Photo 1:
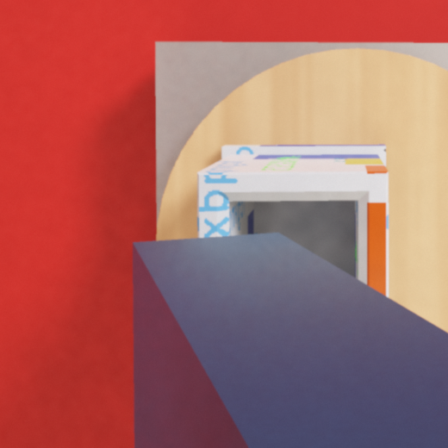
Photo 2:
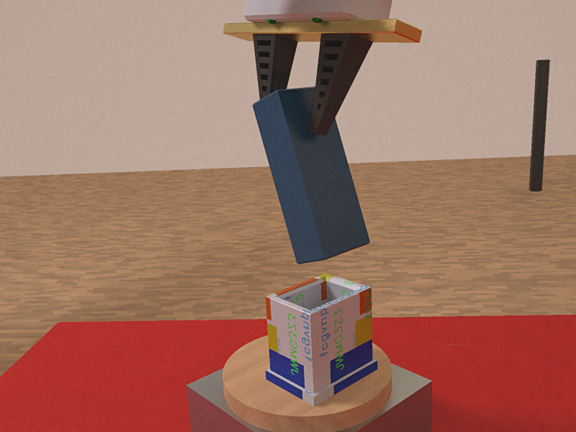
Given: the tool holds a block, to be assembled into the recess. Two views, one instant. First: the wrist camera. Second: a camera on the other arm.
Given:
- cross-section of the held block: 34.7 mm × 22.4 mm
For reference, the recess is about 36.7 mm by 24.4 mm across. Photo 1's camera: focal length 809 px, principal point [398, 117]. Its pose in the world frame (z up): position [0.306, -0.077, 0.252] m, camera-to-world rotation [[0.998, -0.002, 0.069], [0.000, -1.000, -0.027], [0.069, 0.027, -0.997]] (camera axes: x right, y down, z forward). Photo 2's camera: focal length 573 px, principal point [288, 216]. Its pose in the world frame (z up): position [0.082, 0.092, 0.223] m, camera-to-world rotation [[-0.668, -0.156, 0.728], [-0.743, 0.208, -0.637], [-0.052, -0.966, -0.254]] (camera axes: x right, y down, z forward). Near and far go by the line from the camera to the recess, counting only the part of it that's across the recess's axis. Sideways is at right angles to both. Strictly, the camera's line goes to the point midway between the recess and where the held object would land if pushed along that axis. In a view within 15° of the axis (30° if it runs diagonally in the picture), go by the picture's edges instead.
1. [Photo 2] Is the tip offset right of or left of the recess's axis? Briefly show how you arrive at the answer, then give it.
Tip at [334, 253], recess at [318, 291]
Gap along the axis ≈ 24.5 mm
Pushed straight in, it lands at [335, 296]
Its miss has a component of 16.7 px right
Scale that way ≈ 1.82 px/mm
Offset = 16.7 / 1.82 = 9.2 mm
=> right

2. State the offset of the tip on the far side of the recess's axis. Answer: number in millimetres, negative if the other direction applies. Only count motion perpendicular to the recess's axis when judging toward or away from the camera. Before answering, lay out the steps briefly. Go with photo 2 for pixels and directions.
Photo 2: tip at [334, 253], recess at [318, 291]
Photo 1: tip at [207, 346], recess at [293, 299]
Let g be the gap along the axis, d the offset away from photo 2's camera, and s the offset to the right in photo 2
s ≈ 9.1 mm
In photo 2 it looks 19.7 mm out along the axis: 0.92 g + 0.38 d - 0.01 s = 19.7
In photo 1 it looks -11.4 mm across the axis (right is positive): 0.85 d - 0.52 s = -11.4
Solving: g = 24.8 mm, d = -7.8 mm
=> -7.8

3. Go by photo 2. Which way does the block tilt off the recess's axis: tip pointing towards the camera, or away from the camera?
towards

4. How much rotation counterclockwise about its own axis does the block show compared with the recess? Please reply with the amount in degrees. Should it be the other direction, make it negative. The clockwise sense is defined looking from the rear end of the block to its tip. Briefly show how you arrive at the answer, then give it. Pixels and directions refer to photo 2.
Across its tip, its midline runs from [312, 262] to [354, 246]
Matched to the recess, that would run from [312, 262] to [354, 246]
So it's rolled about 0°
=> 0

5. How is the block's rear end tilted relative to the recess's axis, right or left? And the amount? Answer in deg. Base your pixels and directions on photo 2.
14° left

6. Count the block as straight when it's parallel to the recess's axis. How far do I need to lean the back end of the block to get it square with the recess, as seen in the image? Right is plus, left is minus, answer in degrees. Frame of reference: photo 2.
14°
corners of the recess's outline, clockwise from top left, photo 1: [227, 202], [358, 201], [358, 394], [228, 397]
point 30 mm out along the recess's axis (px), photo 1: [282, 349]
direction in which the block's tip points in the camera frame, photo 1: [-0.39, -0.02, 0.92]
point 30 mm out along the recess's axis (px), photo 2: [316, 240]
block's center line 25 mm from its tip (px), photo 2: [321, 208]
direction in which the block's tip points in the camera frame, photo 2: [0.27, 0.96, 0.00]
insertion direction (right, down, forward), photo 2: [0.05, 0.97, 0.25]
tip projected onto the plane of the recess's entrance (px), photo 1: [229, 306]

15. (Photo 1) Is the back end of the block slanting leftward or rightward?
It slants rightward.

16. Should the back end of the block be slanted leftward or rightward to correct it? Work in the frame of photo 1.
It should be slanted leftward.

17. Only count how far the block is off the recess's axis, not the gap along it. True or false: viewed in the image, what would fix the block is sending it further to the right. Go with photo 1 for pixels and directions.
True

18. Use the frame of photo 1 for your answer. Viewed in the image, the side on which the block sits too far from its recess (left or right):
Left
